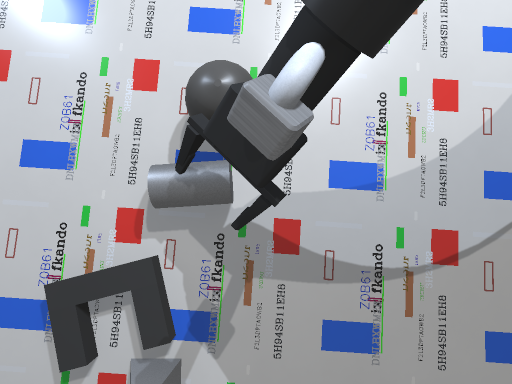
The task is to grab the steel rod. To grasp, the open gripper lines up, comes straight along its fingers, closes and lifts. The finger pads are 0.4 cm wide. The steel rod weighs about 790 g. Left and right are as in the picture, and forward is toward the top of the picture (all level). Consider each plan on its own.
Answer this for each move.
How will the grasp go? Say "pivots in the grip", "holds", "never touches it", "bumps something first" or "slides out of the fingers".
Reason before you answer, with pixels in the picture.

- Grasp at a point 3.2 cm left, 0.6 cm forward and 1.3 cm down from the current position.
Open fingertips: [151, 169] and [198, 216]
Their height above the table: 3.3 cm
Way in: a finger hits the steel rod at [154, 166].
Answer: bumps something first

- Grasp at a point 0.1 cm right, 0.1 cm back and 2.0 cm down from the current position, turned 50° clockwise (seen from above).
Open fingertips: [208, 234] and [214, 169]
Their height above the table: 2.6 cm
Way in: a finger hits the steel rod at [229, 167].
Answer: bumps something first
